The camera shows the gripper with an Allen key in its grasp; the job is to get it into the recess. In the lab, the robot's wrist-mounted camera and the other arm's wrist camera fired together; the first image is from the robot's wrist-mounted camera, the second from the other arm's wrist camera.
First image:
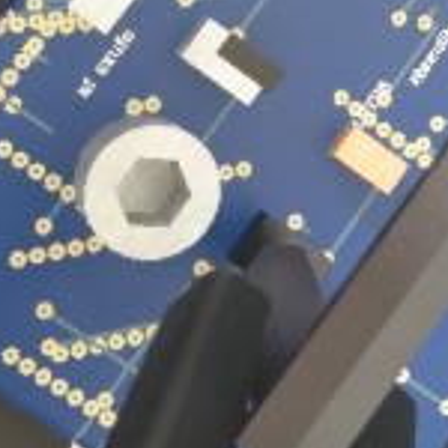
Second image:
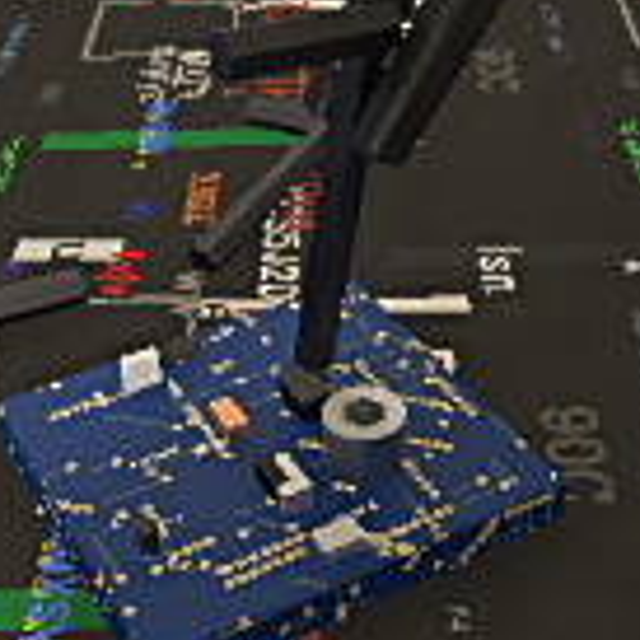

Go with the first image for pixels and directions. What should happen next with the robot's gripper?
Tilt the Allen key's tail end 11° right and 3° down in the image, pivoting on its tip. Shift the Allen key 1.4 cm left and 1.0 cm up in the image. Then slide it straight in.
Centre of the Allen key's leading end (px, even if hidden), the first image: (280, 276)
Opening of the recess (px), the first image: (153, 192)
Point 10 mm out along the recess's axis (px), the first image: (167, 206)
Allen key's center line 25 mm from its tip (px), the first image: (287, 313)
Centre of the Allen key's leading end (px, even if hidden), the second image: (313, 358)
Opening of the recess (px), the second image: (363, 412)
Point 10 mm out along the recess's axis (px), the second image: (363, 368)
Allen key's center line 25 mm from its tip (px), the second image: (329, 258)
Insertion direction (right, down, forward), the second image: [0.02, 0.79, 0.61]
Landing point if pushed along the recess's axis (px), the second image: (313, 361)
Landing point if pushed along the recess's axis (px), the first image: (279, 274)

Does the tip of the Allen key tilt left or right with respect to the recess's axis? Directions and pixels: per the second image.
Left
